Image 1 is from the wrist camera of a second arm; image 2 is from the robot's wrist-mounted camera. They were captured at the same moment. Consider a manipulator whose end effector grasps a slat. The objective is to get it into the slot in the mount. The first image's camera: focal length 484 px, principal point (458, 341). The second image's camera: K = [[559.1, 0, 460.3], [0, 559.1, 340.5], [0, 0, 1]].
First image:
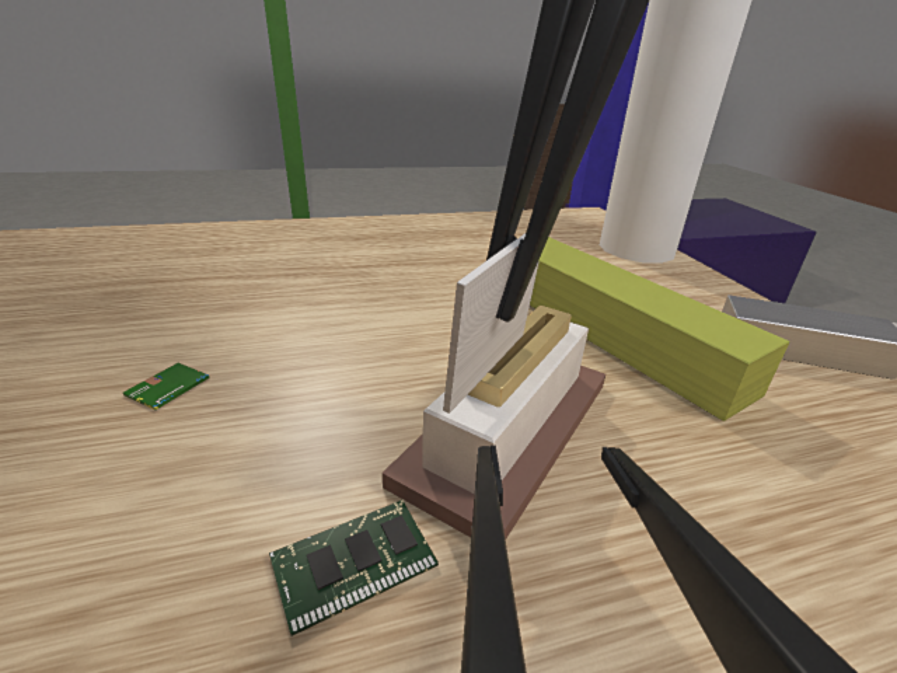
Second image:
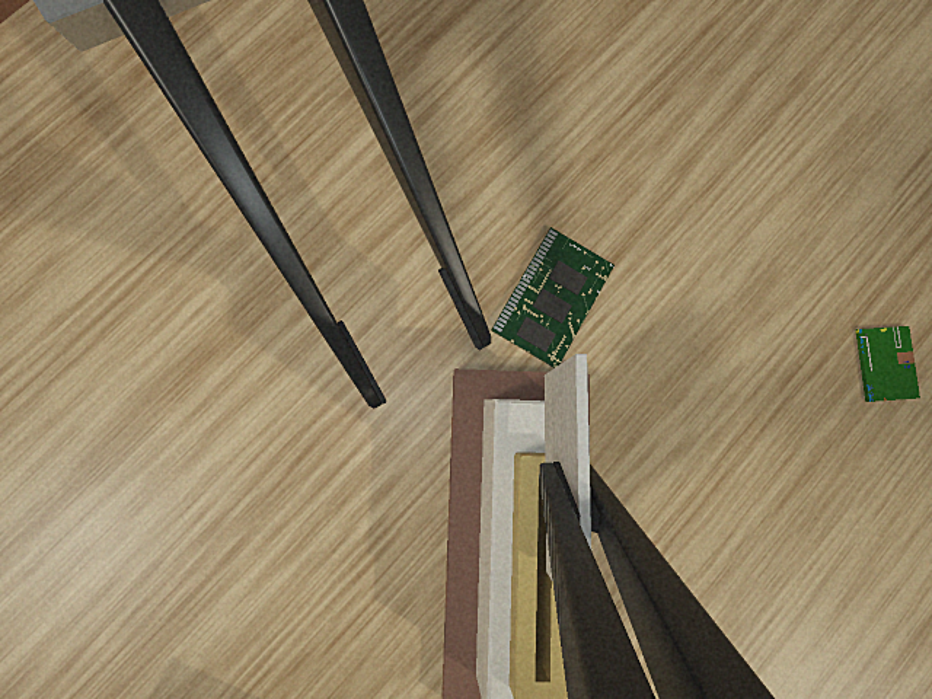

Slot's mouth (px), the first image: (523, 340)
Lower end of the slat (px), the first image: (487, 369)
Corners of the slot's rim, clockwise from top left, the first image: (484, 371), (546, 312), (555, 315), (495, 375)
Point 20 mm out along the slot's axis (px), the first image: (529, 300)
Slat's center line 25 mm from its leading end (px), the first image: (496, 315)
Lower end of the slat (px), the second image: (549, 470)
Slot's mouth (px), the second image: (544, 576)
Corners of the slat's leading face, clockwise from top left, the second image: (544, 375), (552, 375), (555, 571), (546, 571)
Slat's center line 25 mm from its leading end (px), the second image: (563, 477)
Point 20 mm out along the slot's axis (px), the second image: (560, 598)
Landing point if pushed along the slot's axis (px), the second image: (547, 469)
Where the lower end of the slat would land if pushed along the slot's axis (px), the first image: (486, 375)

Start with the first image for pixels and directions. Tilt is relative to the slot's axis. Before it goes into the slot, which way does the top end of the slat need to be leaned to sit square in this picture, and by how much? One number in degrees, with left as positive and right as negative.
4°

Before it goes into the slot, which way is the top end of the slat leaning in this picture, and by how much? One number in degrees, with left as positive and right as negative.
-4°

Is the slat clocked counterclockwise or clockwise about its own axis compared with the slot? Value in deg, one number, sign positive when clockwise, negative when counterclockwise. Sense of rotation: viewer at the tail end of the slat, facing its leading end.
-1

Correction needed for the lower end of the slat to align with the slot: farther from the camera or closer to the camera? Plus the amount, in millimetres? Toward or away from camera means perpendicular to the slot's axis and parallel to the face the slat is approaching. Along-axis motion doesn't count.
30.1 mm farther

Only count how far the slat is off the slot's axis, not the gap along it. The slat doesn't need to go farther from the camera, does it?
Yes, it does.

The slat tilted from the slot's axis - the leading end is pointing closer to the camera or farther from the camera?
Farther
